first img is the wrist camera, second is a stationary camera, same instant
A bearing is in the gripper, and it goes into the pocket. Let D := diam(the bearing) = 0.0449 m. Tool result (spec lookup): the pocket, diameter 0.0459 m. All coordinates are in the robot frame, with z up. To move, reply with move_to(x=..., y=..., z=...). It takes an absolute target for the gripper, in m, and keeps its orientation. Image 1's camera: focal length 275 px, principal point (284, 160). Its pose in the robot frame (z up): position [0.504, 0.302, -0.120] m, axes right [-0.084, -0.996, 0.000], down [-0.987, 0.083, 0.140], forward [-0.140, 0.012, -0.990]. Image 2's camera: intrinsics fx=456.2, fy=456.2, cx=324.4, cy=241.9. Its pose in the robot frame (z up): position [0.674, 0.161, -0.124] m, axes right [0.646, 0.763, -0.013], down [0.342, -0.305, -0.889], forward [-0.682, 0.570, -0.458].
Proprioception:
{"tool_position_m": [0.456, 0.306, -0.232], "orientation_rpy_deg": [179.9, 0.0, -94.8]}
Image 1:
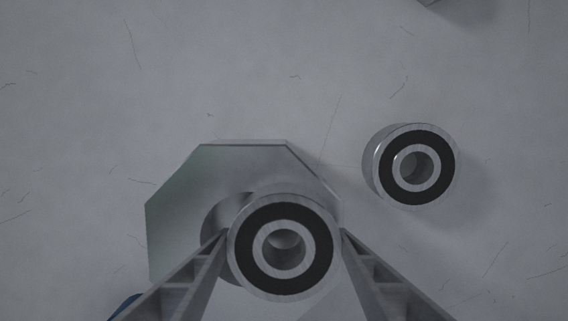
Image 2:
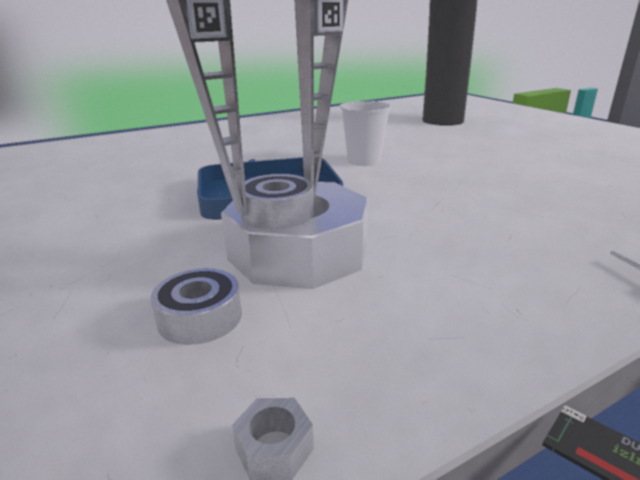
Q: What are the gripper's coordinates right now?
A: [0.456, 0.306, -0.232]
